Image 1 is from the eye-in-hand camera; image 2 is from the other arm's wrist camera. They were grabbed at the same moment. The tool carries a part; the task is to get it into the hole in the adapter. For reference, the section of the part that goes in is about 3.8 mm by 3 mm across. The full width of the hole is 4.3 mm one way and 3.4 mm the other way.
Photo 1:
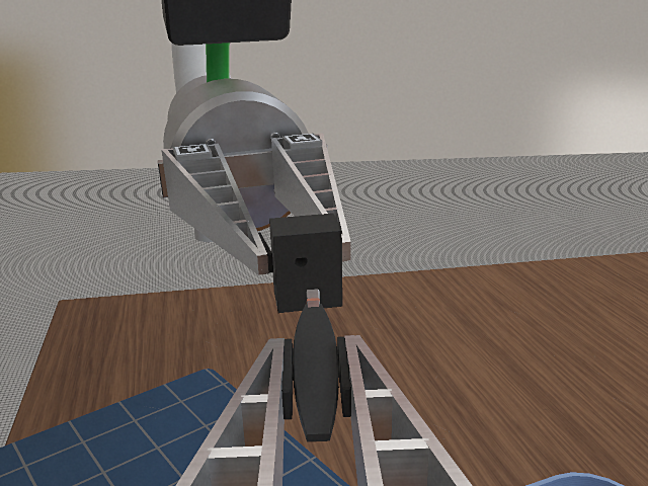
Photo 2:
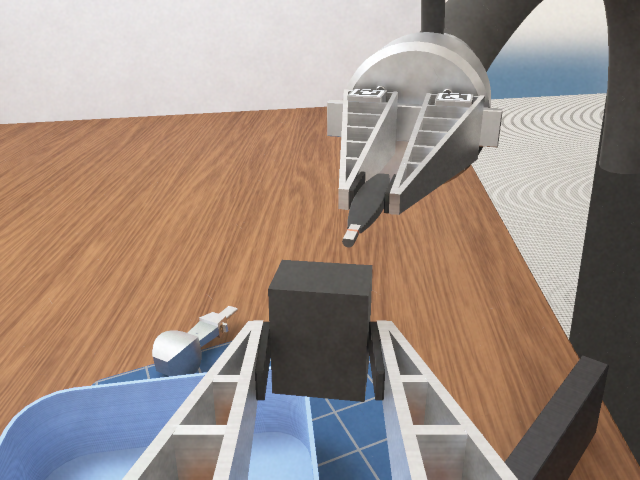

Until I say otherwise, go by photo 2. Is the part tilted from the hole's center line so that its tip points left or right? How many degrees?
left, 7°
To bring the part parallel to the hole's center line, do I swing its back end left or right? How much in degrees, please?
left, 7°
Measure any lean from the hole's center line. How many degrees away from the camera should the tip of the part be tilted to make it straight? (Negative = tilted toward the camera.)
-4°
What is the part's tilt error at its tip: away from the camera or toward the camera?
The tip is off by 4° away from the camera.
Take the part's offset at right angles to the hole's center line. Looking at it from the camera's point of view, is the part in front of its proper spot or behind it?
front
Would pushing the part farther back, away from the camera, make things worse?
No
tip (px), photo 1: (312,292)
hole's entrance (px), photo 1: (301,261)
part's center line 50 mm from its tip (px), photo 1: (316,399)
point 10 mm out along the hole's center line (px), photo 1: (305,274)
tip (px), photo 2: (348,242)
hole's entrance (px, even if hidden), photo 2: (336,298)
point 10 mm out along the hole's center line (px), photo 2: (341,280)
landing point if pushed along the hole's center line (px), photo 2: (337,285)
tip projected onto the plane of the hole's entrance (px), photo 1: (300,251)
